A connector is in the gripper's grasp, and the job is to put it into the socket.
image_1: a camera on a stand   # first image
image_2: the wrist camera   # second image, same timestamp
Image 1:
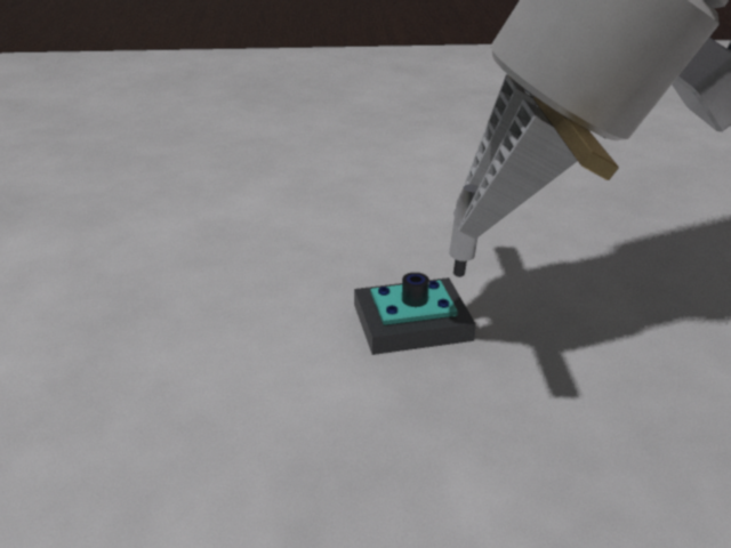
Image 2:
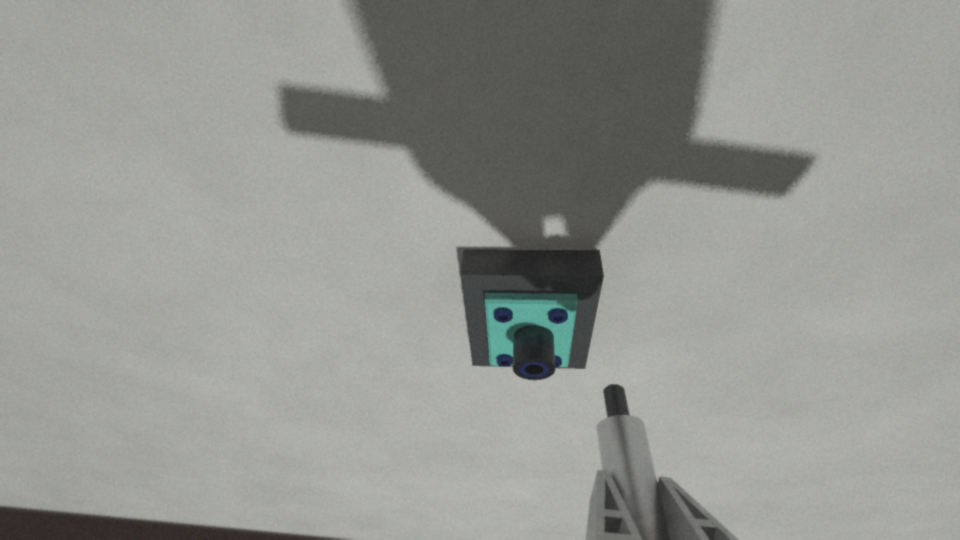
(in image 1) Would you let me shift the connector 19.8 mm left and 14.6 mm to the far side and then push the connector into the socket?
Not yet. Swing the connector's tail end 3.5° left, pivoting on its tip. Then make that move, and slide it straight in.
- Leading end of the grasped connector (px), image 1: (458, 274)
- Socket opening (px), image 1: (415, 279)
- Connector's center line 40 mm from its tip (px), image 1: (471, 196)
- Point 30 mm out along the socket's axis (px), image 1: (418, 224)
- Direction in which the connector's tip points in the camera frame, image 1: [-0.06, 0.84, 0.54]
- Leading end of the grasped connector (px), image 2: (613, 387)
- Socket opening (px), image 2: (533, 369)
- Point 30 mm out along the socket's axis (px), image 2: (535, 468)
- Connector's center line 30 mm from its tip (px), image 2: (634, 508)
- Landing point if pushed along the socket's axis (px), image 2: (607, 345)
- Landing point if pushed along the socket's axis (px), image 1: (456, 298)

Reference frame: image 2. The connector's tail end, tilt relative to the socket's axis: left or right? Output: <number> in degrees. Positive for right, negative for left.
1.5
